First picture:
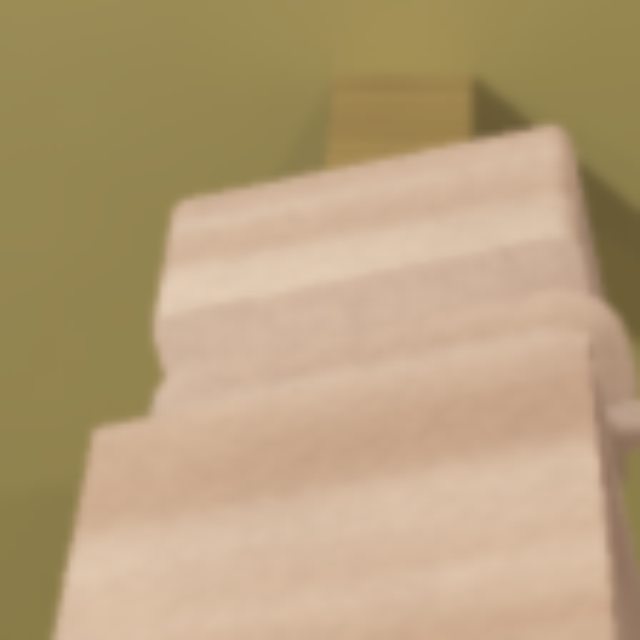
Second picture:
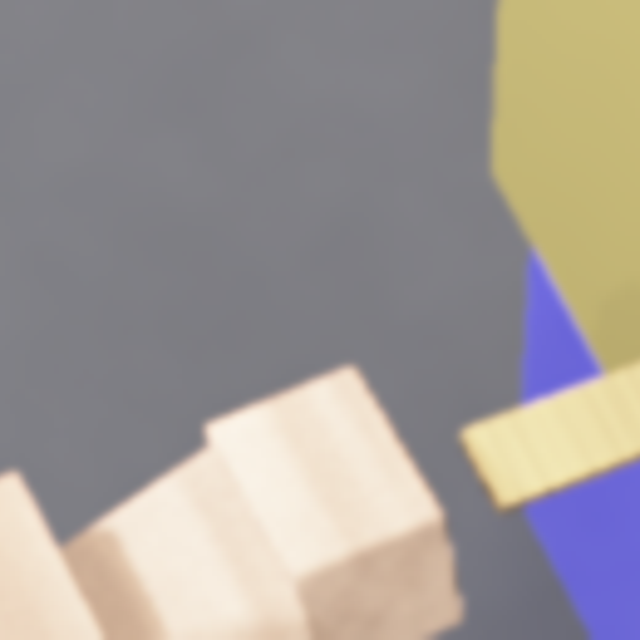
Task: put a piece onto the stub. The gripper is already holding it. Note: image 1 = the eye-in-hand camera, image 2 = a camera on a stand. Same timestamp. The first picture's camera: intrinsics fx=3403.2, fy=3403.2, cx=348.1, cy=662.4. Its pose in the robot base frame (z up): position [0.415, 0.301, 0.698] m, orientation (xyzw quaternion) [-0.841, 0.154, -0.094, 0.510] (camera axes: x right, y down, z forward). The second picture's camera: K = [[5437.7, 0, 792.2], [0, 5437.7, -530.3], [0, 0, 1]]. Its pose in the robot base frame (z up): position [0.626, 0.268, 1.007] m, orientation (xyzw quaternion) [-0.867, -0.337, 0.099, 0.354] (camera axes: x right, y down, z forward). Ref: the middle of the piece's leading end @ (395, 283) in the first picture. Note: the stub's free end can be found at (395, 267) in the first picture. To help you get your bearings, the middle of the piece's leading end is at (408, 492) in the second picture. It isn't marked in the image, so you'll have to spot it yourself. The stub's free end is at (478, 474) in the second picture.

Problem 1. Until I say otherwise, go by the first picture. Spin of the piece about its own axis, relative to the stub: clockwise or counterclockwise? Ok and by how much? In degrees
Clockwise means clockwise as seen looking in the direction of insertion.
counterclockwise, 13°
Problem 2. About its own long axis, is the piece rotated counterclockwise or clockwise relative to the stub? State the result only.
counterclockwise
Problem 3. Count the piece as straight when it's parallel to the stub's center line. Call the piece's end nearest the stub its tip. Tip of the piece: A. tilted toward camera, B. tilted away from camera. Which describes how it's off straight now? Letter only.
A
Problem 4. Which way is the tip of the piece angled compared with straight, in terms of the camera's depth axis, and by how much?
Toward the camera, 3°
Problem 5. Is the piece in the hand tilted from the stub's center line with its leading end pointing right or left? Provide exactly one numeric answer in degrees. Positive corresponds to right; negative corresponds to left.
0
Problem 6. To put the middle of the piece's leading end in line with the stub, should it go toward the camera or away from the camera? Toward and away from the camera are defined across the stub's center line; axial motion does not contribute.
away
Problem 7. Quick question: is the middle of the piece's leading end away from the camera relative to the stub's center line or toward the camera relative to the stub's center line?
toward
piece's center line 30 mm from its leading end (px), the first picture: (387, 606)
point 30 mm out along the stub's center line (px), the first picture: (384, 533)
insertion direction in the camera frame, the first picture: [0.03, -0.46, 0.89]
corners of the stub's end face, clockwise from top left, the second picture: (459, 432), (498, 507), (498, 517), (458, 442)
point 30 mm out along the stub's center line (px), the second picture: (122, 612)
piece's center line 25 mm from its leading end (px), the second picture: (110, 618)
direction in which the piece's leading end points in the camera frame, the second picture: [0.89, -0.33, 0.31]
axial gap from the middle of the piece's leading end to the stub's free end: 6 mm
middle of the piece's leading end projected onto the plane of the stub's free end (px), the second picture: (479, 464)
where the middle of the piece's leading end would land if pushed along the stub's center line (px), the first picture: (397, 237)
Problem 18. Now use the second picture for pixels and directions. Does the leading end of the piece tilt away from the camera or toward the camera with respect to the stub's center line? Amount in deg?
toward, 3°
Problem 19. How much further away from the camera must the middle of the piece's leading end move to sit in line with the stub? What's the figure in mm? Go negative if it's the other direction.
+1
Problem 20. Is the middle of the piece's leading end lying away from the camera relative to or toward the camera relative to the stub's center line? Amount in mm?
toward, 1 mm
